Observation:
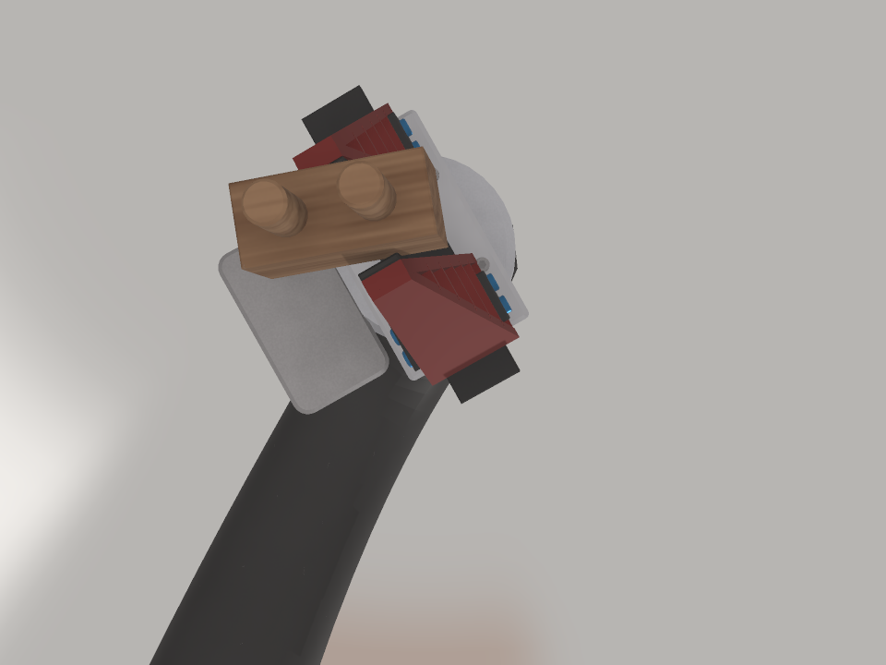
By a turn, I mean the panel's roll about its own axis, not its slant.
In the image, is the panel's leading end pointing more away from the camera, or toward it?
Toward
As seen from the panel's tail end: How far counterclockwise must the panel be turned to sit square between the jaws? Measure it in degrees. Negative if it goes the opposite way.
-20
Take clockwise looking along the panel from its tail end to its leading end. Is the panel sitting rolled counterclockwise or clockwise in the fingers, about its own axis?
Counterclockwise
